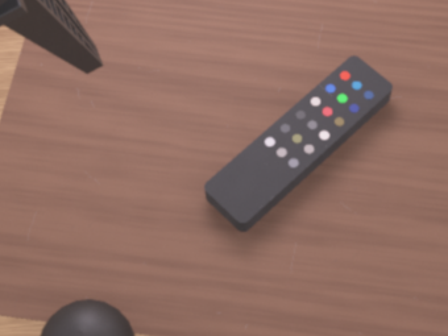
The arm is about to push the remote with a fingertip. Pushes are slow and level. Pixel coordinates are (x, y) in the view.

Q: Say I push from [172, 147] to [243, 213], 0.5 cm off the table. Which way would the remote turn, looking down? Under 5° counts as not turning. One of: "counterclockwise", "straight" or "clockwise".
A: counterclockwise
